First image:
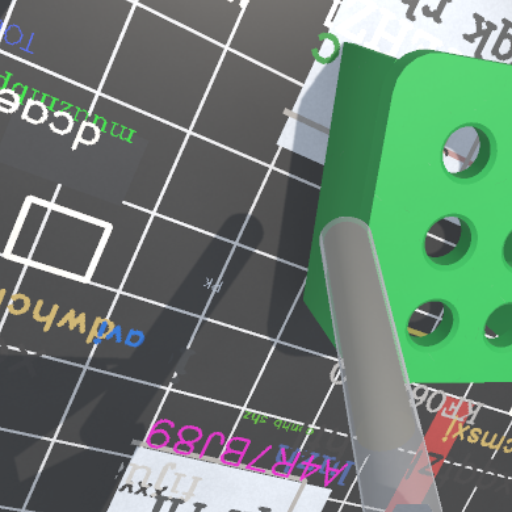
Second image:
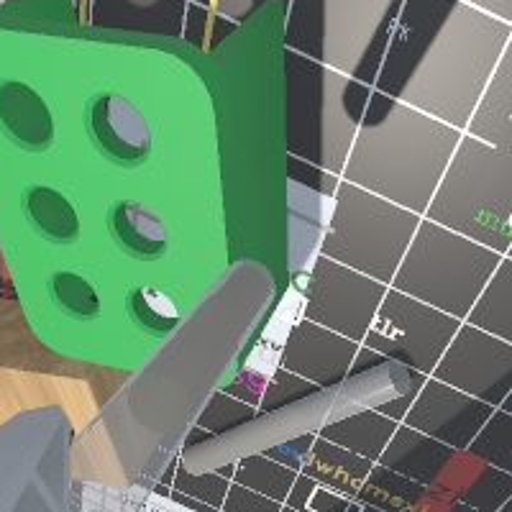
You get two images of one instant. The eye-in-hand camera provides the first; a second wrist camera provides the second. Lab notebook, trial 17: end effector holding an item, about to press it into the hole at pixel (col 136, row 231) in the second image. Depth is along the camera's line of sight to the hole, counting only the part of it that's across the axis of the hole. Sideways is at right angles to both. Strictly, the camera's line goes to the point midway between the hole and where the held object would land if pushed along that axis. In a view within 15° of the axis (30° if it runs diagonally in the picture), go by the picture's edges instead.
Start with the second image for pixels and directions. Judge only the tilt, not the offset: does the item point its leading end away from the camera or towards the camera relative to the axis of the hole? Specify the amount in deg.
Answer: away, 18 degrees
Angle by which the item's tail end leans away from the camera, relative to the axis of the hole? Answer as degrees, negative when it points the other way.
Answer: -18
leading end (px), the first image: x=345, y=236
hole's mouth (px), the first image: x=450, y=242
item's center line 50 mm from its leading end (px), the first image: x=380, y=404
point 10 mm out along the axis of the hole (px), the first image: x=468, y=256
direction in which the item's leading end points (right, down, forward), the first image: [-0.18, -0.59, 0.78]
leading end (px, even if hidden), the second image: x=249, y=285
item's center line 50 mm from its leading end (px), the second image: x=172, y=387
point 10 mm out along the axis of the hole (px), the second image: x=115, y=255
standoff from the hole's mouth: 8.3 mm
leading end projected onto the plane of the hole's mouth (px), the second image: x=263, y=264
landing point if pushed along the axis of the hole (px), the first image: x=334, y=224
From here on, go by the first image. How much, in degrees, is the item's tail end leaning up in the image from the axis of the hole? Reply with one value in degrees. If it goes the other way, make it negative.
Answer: -15
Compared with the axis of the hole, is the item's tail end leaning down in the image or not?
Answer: yes
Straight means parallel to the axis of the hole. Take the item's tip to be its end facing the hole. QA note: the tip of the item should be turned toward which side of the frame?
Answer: Left
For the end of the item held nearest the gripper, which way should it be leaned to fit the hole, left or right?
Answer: right
